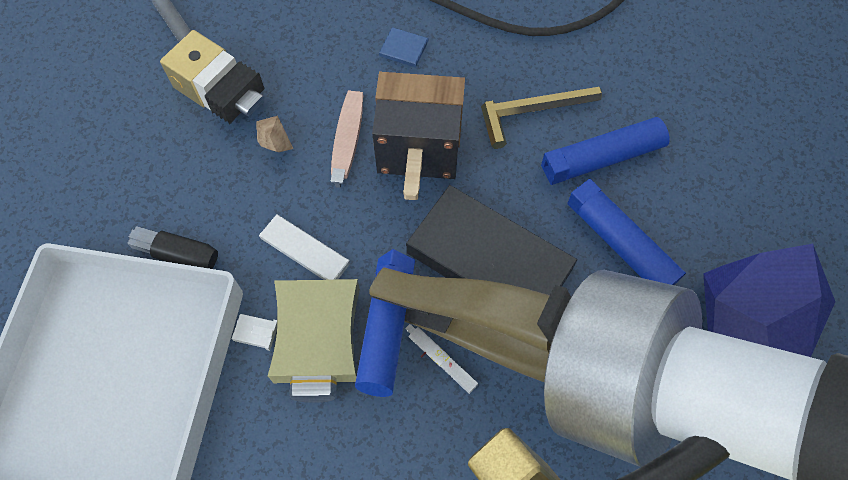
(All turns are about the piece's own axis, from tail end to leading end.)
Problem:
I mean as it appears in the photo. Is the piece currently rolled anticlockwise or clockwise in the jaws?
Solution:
anticlockwise
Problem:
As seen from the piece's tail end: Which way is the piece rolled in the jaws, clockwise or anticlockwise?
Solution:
anticlockwise
